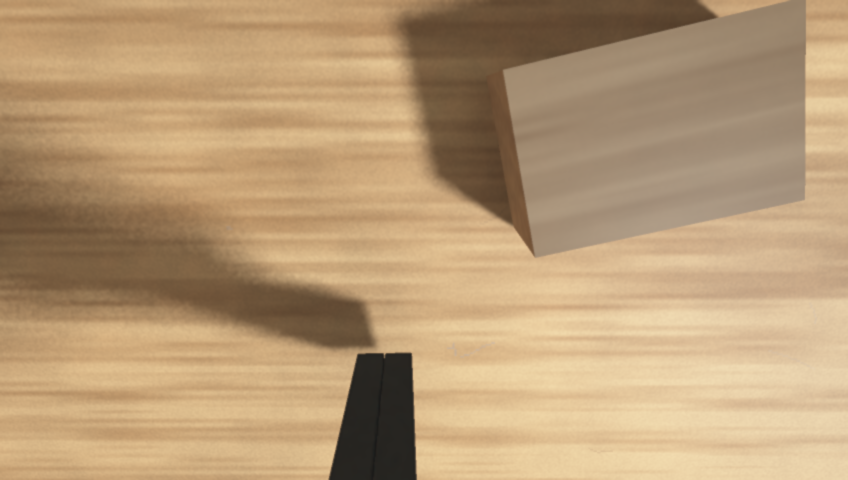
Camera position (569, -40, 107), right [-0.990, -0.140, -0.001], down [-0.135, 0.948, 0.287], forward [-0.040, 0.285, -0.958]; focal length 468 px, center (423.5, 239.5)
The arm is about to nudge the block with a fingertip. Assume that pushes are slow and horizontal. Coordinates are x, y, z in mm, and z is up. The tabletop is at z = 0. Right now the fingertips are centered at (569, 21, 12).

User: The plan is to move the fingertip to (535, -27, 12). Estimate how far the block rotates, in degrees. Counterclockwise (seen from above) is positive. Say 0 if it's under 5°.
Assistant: 0
